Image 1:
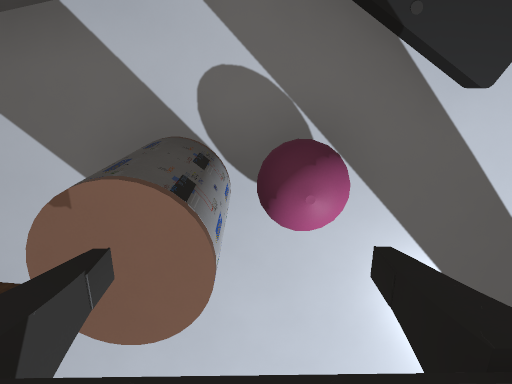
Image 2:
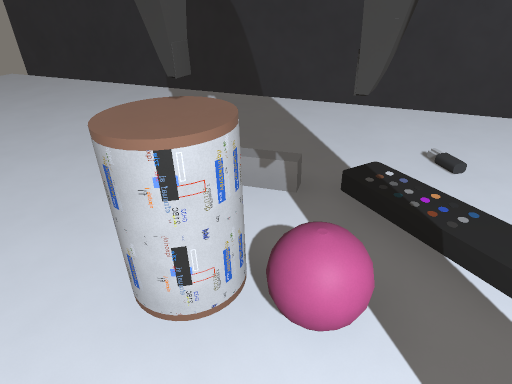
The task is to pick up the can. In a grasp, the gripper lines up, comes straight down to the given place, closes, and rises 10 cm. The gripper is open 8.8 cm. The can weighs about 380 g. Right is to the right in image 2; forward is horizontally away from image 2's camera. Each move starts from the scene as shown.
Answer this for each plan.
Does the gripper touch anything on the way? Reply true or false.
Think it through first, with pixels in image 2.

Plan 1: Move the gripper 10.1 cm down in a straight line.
Path of the gripper's tip: (260, 83) to (263, 257)
Height above the table: 12.7 cm to 2.5 cm
After 1.8 cm, a finger hits the can at (180, 112).
Answer: true

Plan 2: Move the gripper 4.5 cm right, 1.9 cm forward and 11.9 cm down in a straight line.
Path of the gripper's tip: (260, 83) to (330, 259)
Height above the table: 12.7 cm to 0.7 cm
After 1.8 cm, a finger hits the can at (193, 110).
Answer: true
